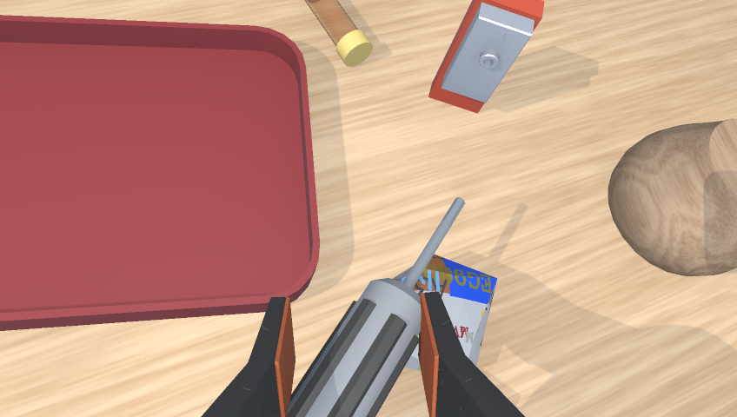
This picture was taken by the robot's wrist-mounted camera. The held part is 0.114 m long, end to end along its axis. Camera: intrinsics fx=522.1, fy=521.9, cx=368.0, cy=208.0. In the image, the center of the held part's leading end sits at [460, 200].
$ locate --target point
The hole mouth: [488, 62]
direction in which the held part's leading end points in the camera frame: [0.53, -0.74, 0.41]
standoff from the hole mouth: 58.6 mm
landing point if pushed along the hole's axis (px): [487, 63]
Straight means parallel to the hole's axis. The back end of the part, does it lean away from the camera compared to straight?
No
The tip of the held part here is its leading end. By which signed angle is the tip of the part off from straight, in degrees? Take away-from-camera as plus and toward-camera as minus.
+4°
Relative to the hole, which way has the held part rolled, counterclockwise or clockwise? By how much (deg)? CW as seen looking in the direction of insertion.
Hard to tell from this view: probably between 13° clockwise and 22° counterclockwise. A closer look or another angle would help.
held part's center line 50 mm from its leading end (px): [380, 329]
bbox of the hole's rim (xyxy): [483, 58, 494, 66]
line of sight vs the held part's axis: 60°
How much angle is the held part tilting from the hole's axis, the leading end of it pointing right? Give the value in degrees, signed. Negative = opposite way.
18
